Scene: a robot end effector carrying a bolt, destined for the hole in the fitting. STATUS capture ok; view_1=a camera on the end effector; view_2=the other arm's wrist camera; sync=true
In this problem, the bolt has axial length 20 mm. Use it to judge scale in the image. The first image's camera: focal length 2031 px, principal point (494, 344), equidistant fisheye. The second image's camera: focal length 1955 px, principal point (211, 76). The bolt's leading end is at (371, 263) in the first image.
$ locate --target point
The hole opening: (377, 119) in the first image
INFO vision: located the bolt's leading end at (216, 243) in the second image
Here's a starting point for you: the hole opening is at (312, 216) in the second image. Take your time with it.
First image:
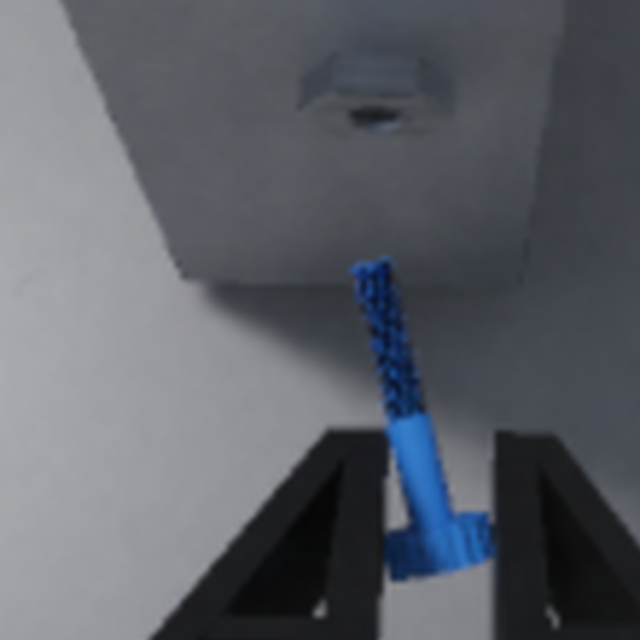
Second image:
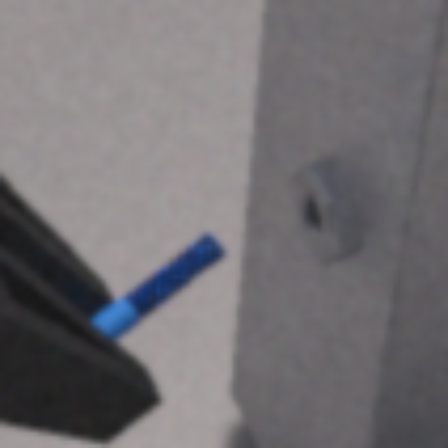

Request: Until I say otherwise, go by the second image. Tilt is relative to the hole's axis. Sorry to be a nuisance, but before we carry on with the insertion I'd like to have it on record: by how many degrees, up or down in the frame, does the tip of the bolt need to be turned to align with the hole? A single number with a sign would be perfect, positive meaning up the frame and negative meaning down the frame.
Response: -21°

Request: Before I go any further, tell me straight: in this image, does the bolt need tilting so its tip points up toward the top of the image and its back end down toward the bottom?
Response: No

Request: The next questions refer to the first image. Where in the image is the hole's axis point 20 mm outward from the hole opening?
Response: (365, 421)

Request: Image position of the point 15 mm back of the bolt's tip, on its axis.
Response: (425, 491)

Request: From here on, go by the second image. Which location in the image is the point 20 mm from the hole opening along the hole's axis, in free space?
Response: (112, 274)

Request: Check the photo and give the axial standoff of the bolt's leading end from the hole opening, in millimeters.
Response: 9.7 mm

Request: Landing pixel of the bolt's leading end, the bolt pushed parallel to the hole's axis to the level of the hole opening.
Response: (312, 216)

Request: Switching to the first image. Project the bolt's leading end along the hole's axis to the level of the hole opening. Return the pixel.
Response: (377, 119)
